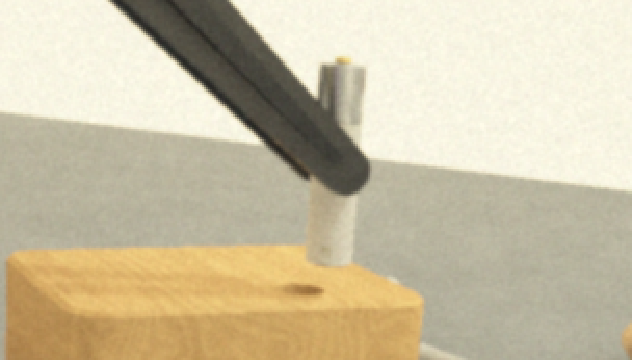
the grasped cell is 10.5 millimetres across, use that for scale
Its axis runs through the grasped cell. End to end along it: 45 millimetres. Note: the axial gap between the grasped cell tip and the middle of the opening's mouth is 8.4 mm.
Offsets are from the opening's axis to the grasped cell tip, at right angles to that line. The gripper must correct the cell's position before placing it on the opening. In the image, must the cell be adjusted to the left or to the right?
To the left

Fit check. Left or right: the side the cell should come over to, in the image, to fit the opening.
Left

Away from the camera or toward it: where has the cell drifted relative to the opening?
Toward it

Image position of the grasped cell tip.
(327, 262)

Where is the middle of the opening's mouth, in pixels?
(300, 289)

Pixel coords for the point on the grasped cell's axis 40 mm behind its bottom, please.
(341, 81)

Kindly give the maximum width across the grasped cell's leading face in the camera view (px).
44 px

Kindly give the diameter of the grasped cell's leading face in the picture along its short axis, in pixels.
9 px

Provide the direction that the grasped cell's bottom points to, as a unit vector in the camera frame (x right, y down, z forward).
[-0.06, 0.95, 0.30]

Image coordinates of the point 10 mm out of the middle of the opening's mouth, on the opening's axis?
(303, 247)

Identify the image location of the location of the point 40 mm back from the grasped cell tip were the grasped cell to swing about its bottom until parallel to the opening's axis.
(341, 81)

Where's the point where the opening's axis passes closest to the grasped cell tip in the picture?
(303, 254)

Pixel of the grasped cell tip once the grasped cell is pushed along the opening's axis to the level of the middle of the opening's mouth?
(324, 299)
